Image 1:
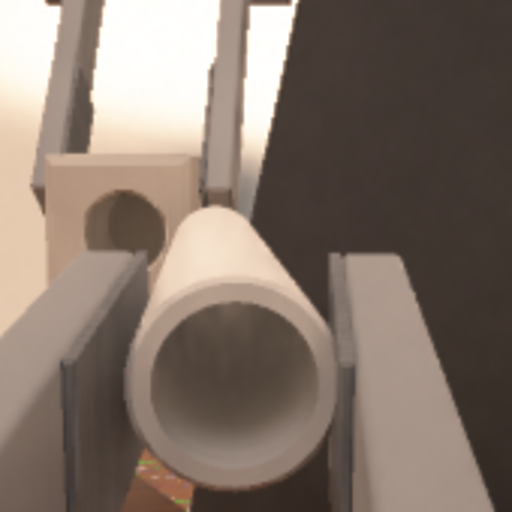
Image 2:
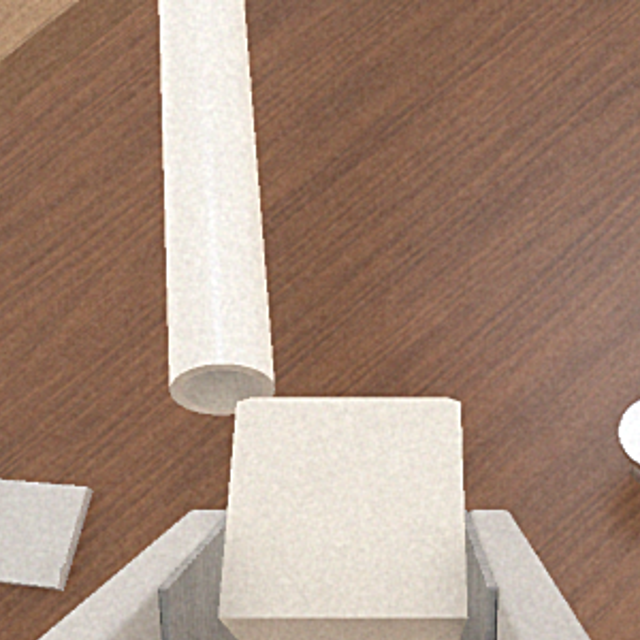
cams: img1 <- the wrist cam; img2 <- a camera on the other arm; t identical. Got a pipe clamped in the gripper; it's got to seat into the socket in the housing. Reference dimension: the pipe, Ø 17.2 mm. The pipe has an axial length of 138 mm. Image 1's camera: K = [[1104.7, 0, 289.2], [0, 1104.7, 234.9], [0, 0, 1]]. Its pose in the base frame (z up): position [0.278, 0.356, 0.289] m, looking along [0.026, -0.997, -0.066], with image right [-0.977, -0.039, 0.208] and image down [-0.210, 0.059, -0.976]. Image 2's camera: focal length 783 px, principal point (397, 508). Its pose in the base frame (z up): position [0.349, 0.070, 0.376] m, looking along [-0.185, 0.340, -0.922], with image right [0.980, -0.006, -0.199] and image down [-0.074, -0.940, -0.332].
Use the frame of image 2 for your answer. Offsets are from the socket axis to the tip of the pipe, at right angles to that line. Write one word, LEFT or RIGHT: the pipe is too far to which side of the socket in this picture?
LEFT
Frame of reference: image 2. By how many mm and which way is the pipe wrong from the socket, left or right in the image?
20 mm left
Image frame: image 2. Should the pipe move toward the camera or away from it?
toward
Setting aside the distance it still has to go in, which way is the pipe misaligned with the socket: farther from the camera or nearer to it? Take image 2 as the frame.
Farther
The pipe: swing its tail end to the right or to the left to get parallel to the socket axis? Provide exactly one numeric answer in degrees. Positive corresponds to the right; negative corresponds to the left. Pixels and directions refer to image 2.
7
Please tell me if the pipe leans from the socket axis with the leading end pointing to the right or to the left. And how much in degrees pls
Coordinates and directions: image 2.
7° right
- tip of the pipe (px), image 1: (215, 249)
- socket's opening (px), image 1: (124, 234)
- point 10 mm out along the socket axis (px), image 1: (114, 238)
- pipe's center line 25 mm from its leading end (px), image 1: (216, 259)
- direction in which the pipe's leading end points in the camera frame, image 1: [-0.08, -0.06, 0.99]
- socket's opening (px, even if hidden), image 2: (344, 442)
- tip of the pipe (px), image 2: (223, 390)
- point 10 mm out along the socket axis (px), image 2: (345, 388)
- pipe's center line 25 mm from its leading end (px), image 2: (216, 267)
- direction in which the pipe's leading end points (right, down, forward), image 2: [0.12, 0.93, -0.34]
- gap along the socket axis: 11 mm
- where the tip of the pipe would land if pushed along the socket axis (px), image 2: (217, 447)
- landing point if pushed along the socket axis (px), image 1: (220, 243)
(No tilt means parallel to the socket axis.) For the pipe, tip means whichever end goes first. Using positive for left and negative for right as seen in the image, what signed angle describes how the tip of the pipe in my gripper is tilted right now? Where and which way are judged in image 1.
7°
